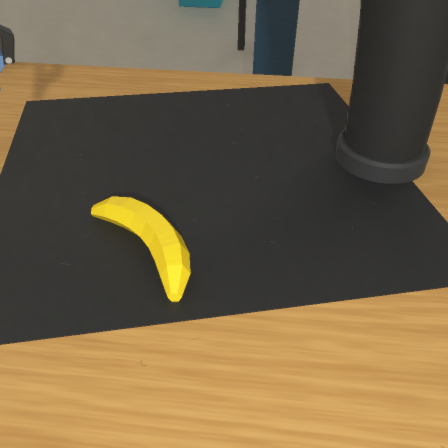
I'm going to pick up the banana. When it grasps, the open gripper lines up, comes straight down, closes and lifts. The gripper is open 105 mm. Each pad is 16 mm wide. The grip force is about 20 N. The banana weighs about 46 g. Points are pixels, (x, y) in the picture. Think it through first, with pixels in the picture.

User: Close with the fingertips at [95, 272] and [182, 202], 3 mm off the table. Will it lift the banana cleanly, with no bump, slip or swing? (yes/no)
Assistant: Way in: clear.
The fingers overlap it by 21 mm from their tips.
Width at the pads: 29 mm
Once gripped, the pads press on it about 5° from head-on.
Weight: about 46 g
Center of mass: [149, 233], 15 mm horizontally from the middle of where it's gripped
The pads can hold that.
Answer: yes
